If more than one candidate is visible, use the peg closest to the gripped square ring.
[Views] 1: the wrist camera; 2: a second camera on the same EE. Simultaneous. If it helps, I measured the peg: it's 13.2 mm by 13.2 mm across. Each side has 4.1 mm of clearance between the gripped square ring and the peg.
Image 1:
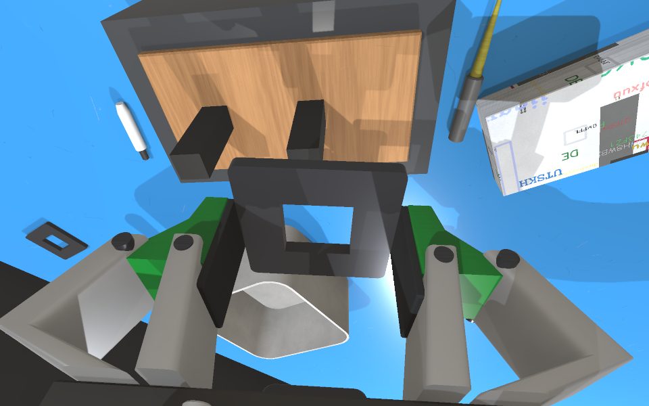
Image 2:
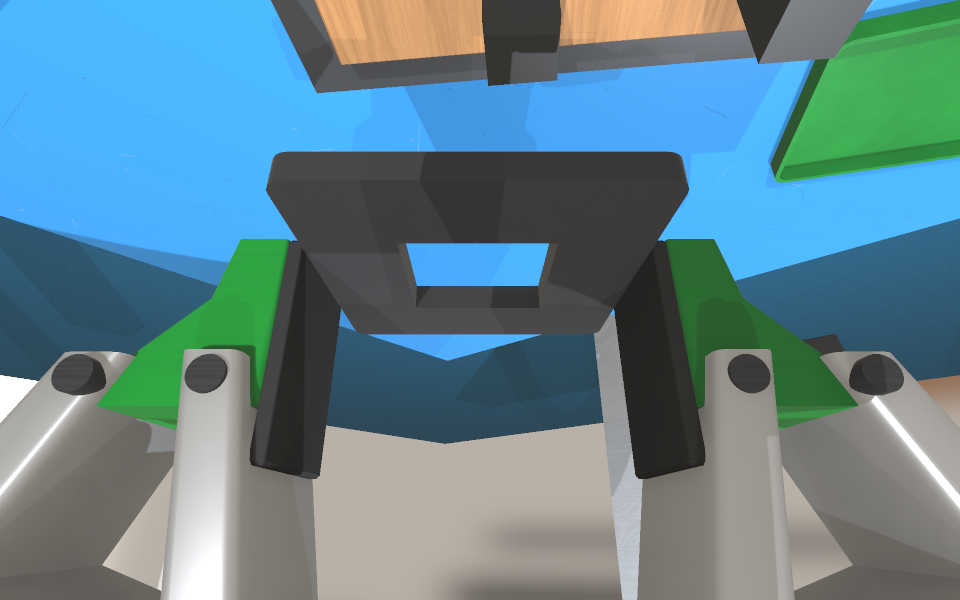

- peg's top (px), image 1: (304,162)
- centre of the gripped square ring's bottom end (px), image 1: (318,220)
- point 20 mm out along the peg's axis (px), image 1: (299,194)
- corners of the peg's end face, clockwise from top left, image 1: (286,149), (318,148), (321,174), (291,175)
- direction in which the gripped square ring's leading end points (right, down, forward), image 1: [0.05, -0.69, 0.73]
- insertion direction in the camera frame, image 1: [0.05, -0.69, 0.73]
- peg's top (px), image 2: (522,52)
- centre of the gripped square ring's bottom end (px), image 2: (477,255)
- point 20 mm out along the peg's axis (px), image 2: (526,138)
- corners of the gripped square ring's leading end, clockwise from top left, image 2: (265,149), (689,149), (594,314), (360,314)
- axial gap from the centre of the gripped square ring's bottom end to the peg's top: 38.6 mm
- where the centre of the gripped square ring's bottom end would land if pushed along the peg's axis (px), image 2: (477,79)
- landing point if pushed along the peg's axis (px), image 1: (323,151)
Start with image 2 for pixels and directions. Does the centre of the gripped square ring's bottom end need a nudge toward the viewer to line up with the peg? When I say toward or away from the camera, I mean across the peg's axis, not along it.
yes
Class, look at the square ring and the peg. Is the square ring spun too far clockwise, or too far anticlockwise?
clockwise
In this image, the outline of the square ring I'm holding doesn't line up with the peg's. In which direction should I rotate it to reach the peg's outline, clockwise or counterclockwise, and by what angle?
Counterclockwise, 6°.
